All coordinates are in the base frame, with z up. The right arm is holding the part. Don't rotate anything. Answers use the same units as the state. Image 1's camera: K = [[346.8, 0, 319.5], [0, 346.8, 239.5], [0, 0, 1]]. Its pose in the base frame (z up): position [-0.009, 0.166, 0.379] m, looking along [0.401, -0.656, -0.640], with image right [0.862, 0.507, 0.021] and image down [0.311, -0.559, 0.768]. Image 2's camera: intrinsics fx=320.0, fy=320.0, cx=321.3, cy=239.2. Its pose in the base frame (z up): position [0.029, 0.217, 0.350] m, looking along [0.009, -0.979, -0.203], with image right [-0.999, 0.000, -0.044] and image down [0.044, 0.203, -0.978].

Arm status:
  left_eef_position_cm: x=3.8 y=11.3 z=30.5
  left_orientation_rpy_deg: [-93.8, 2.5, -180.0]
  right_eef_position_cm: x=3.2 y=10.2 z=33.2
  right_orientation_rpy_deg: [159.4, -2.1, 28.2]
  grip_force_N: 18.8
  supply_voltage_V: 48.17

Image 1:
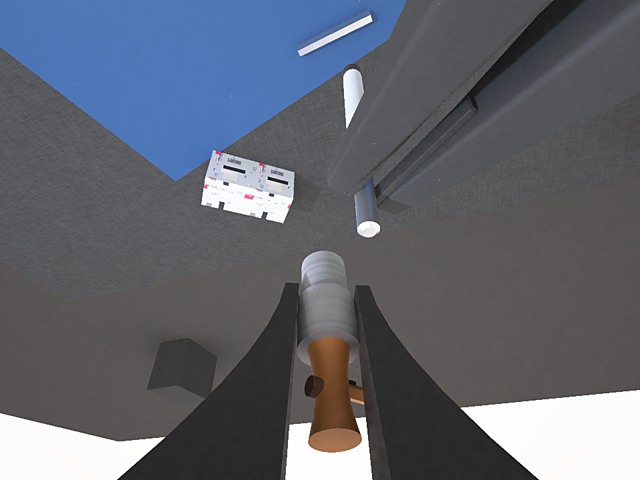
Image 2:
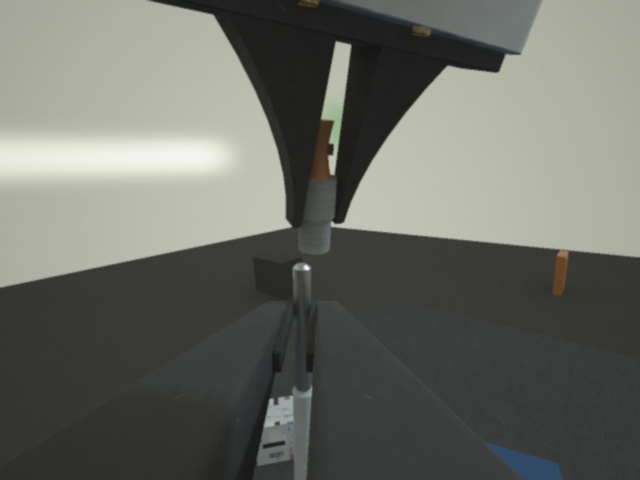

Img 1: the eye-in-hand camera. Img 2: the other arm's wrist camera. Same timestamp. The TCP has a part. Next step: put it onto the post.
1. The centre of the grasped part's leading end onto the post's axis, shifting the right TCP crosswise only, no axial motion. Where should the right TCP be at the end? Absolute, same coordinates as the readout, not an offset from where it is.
x=3.5 y=11.9 z=33.2
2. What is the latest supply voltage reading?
48.17 V
